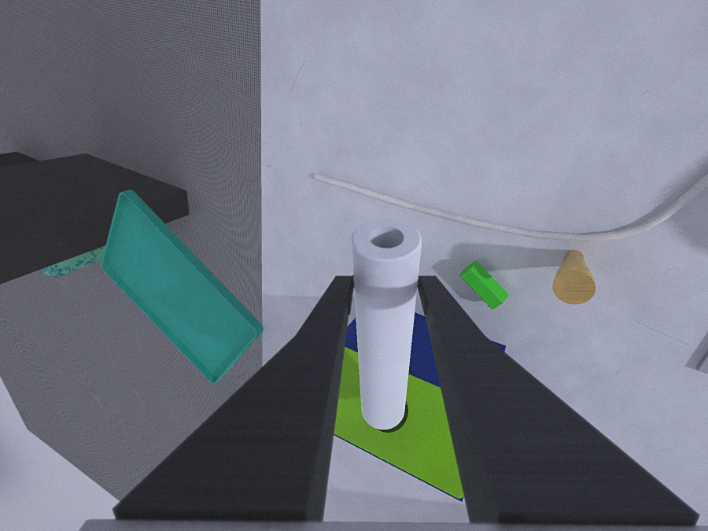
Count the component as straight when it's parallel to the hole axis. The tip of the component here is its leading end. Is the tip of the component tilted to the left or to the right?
The tip is tilted to the left.
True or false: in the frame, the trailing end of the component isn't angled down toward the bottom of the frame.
True
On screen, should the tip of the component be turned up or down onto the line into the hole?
up
